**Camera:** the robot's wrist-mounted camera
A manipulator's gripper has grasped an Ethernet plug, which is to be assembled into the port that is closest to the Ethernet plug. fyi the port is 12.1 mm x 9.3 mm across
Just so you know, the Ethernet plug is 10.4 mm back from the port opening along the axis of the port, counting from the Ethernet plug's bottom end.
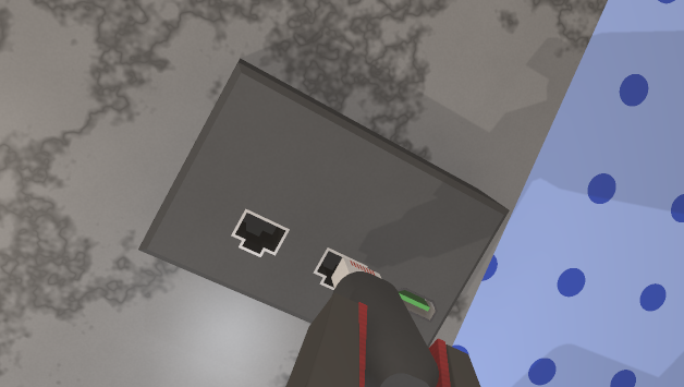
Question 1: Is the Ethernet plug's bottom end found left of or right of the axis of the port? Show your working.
Tip at (355, 275), port at (340, 269)
Gap along the axis ≈ 10.4 mm
Pushed straight in, it lands at (349, 261)
Its miss has a component of 11.0 px right
Scale that way ≈ 3.46 px/mm
Offset = 11.0 / 3.46 = 3.2 mm
=> right
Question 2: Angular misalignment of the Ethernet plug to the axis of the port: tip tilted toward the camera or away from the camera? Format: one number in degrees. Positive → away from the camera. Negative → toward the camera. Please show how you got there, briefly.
If it were straight, the Ethernet plug would be seen about 25° from end-on
It's seen about 26° from end-on
Its back end leans 26 - 25 = 1° away from the camera, so its tip points toward the camera
=> -1
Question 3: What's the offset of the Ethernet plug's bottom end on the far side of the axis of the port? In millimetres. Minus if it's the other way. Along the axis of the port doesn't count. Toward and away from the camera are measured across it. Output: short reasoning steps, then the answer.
Tip at (355, 275), port at (340, 269)
Gap along the axis ≈ 10.4 mm
Pushed straight in, it lands at (349, 261)
Its miss has a component of 4.3 px toward the camera
Scale that way ≈ 3.18 px/mm
Offset = 4.3 / 3.18 = 1.4 mm
=> -1.4
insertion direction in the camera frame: [-0.21, -0.21, 0.96]
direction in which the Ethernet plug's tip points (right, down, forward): [-0.21, -0.22, 0.95]
